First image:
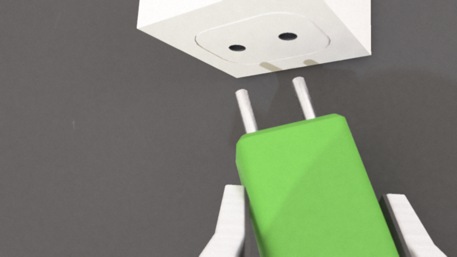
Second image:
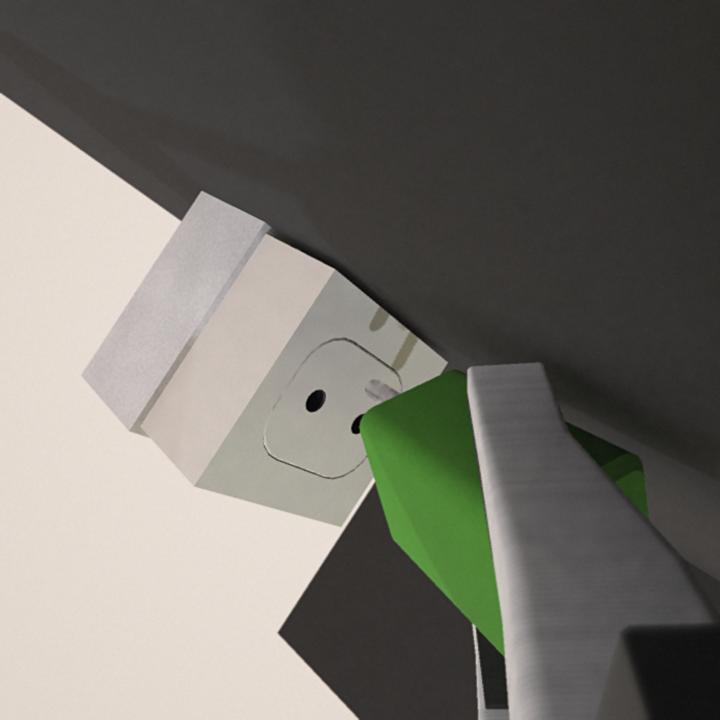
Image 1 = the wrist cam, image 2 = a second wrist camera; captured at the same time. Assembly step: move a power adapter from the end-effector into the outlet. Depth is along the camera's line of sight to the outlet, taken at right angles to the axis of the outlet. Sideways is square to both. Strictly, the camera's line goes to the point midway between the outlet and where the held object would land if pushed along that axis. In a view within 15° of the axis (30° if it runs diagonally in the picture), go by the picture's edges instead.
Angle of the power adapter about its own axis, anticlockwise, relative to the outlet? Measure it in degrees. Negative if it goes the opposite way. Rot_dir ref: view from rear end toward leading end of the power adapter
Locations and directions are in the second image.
-36.9
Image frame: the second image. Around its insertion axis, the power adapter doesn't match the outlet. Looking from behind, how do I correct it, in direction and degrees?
Counter-clockwise by 36.9°
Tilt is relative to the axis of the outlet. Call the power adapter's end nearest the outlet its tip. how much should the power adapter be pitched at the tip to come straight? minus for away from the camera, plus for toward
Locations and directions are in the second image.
+20.5°
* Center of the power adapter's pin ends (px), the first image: x=269, y=85
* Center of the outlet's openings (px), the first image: x=261, y=42
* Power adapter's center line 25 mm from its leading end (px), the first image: x=291, y=157
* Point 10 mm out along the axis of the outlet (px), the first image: x=260, y=72
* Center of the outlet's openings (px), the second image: x=338, y=413
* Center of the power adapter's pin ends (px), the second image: x=383, y=424
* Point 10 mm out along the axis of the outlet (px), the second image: x=366, y=433
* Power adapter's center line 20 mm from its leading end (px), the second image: x=429, y=458
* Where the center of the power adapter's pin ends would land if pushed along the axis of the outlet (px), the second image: x=345, y=397
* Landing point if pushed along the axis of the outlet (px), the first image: x=270, y=46
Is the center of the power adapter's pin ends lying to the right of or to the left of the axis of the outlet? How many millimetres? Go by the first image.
3.0 mm right
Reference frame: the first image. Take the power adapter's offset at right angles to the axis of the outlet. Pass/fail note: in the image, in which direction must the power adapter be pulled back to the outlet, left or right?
Left
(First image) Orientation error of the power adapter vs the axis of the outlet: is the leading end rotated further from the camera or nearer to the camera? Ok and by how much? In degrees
10.6° further
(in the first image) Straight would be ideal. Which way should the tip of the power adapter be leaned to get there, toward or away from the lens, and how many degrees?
Toward the lens, 10.6°
